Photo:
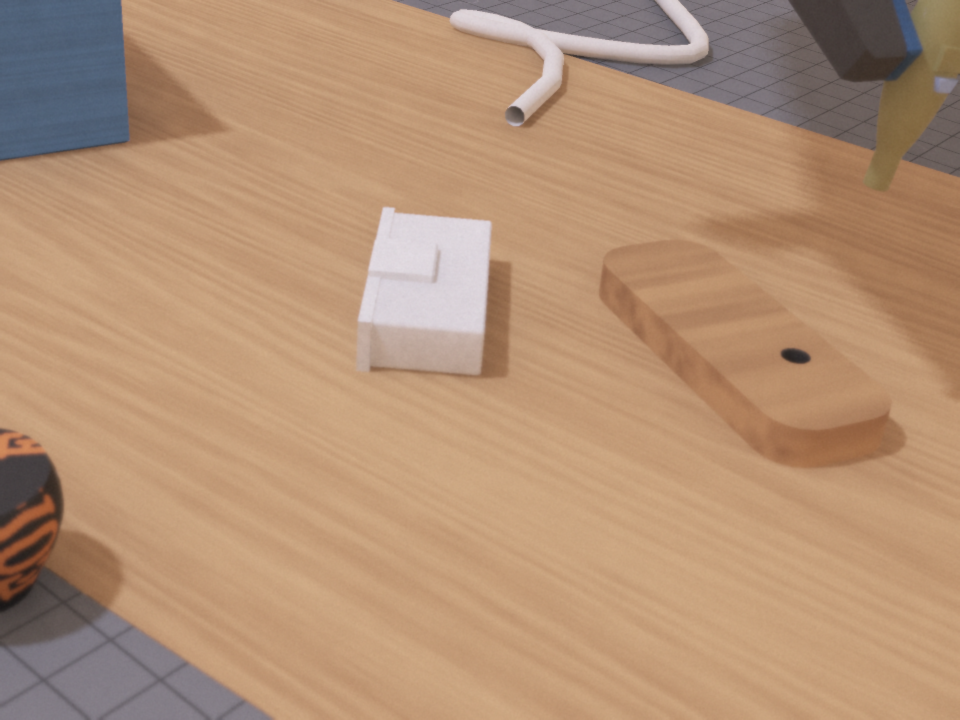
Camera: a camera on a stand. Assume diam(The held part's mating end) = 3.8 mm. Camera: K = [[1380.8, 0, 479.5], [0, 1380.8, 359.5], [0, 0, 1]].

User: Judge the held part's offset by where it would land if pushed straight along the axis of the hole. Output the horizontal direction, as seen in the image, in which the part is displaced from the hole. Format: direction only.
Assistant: right
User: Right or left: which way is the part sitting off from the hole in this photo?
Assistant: right
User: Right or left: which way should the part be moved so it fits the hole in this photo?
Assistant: left
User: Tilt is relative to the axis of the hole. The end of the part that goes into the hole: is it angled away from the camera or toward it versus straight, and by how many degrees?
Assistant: Toward the camera, 4.8°
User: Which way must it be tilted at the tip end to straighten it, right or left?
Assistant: right
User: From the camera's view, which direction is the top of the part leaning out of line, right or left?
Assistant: Right
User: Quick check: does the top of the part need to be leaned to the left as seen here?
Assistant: Yes.
